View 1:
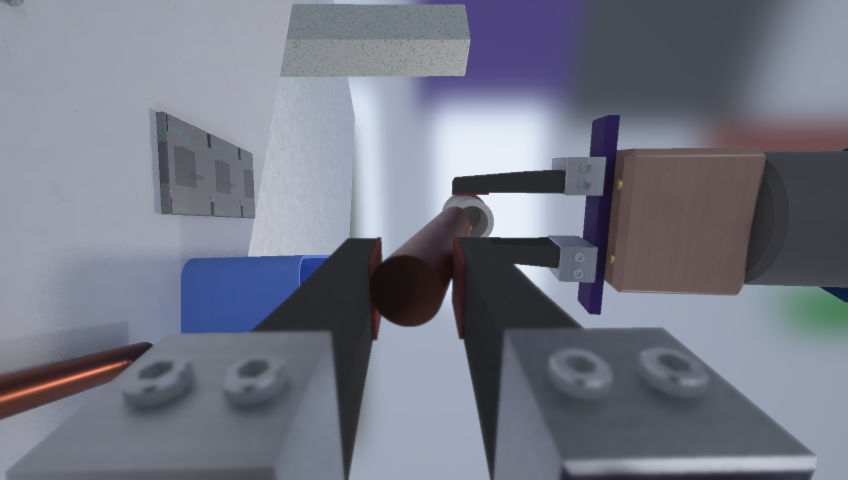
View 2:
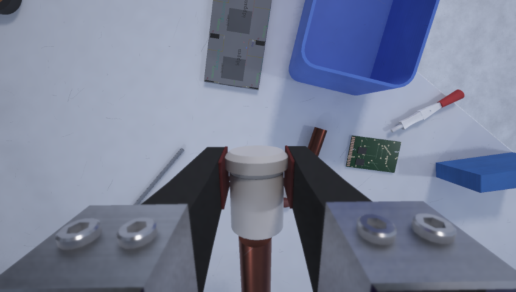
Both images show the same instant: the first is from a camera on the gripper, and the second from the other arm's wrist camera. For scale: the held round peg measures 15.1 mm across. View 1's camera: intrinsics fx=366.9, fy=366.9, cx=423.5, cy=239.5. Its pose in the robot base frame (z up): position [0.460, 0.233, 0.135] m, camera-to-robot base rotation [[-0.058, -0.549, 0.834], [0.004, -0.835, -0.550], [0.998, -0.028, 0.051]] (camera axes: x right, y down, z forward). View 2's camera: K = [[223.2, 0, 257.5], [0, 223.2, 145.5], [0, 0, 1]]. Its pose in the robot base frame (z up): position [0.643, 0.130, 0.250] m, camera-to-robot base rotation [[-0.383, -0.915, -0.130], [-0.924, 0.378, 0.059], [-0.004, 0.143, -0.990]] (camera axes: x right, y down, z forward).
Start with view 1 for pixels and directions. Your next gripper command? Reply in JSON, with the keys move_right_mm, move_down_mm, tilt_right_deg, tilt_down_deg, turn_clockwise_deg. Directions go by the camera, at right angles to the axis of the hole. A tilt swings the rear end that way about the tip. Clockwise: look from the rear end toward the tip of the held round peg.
{"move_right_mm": 8.6, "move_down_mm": 1.0, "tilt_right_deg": 11, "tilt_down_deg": 0, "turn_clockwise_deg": 0}
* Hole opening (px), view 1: (471, 222)
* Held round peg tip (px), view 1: (454, 223)
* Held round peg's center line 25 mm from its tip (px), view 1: (446, 234)
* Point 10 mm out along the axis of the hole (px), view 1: (474, 226)
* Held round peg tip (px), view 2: (255, 234)
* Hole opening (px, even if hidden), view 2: (257, 224)
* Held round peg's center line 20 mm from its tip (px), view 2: (255, 266)
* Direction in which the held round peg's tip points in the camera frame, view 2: [-0.01, -0.93, -0.38]
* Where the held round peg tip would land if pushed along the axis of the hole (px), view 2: (254, 214)
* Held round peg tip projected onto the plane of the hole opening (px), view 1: (452, 220)
